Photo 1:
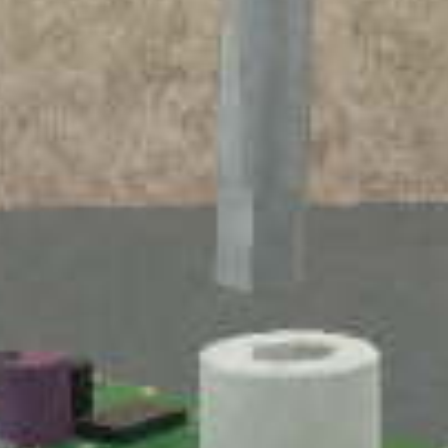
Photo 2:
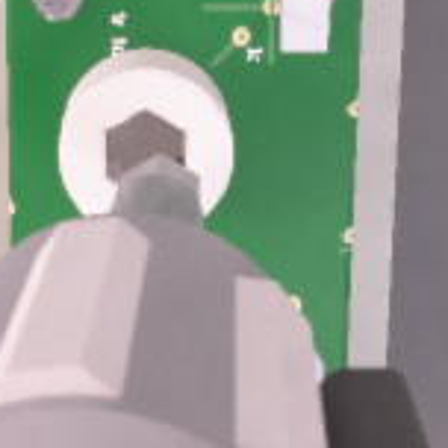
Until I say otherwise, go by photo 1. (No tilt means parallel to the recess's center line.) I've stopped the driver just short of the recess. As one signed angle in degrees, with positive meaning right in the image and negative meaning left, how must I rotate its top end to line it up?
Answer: -3°

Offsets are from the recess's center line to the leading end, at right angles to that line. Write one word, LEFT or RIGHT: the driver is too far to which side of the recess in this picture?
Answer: LEFT

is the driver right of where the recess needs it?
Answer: no
